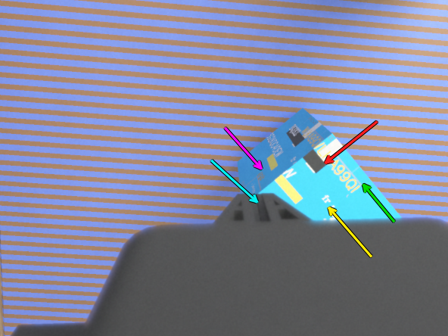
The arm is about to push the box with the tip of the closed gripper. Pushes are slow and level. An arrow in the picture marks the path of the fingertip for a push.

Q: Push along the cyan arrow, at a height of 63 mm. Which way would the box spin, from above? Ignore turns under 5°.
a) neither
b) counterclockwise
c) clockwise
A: b
